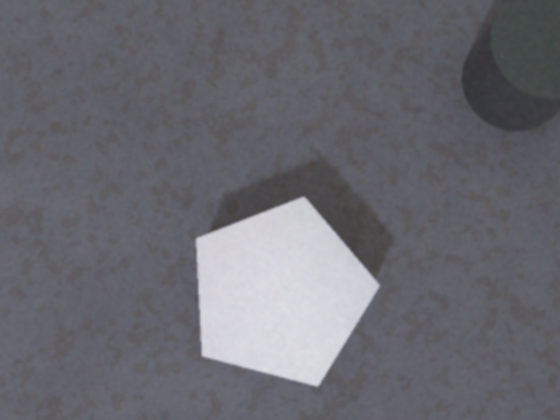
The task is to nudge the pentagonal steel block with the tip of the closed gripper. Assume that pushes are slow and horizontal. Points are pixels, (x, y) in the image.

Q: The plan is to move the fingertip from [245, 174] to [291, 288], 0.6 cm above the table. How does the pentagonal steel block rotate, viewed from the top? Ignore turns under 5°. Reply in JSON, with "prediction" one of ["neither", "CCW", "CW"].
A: {"prediction": "CW"}
